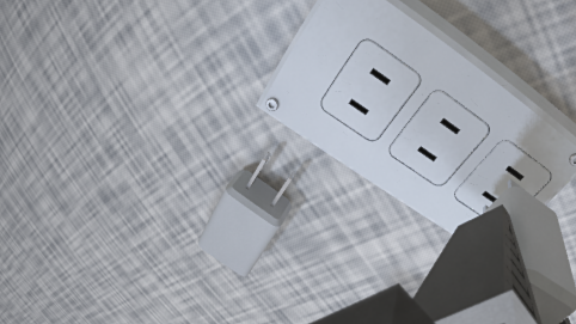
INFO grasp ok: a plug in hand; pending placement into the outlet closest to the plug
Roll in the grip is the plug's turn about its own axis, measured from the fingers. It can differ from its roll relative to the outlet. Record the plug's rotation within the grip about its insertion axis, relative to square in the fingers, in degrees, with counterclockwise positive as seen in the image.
+22°
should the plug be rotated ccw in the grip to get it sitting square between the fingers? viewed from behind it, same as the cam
no
